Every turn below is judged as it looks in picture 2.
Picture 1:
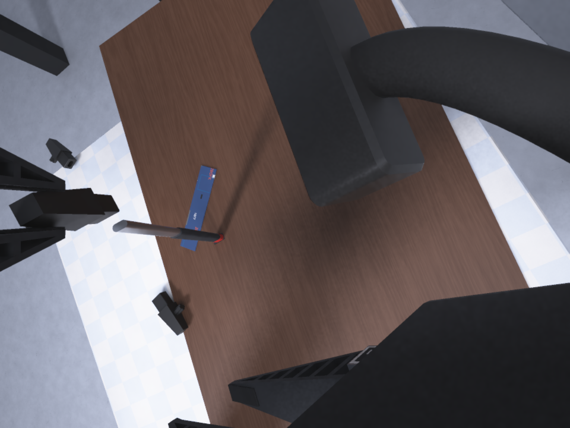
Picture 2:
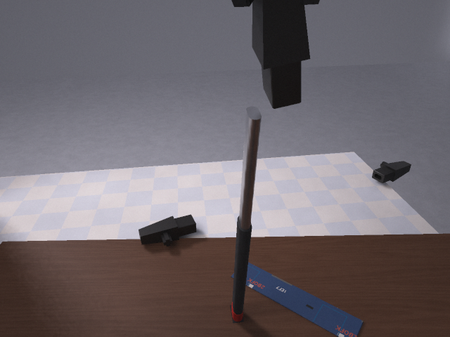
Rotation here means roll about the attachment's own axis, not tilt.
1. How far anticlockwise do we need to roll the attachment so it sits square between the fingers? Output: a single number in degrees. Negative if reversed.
-29
